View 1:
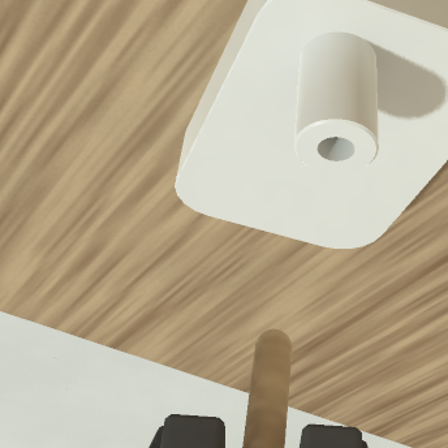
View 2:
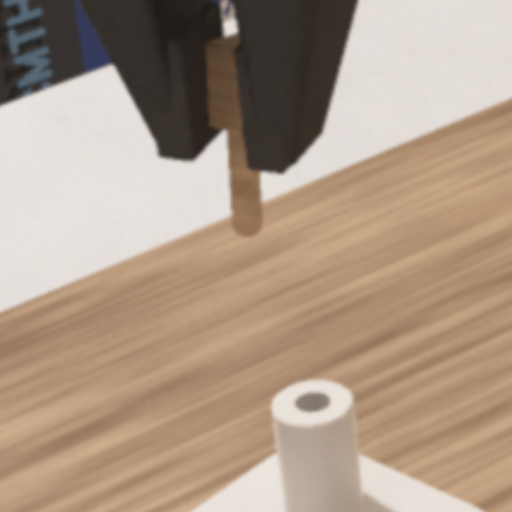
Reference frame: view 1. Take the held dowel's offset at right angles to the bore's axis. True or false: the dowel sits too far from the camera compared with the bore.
True
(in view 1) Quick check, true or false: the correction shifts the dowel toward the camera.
True
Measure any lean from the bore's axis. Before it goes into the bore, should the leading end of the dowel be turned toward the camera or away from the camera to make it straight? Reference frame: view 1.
toward
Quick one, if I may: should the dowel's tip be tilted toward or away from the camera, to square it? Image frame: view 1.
Toward
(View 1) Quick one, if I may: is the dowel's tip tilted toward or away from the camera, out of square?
Away
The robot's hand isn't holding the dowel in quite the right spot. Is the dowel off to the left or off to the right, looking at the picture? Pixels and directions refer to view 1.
It's off to the left.
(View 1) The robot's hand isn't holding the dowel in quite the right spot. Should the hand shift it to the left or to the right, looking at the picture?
It should shift it to the right.
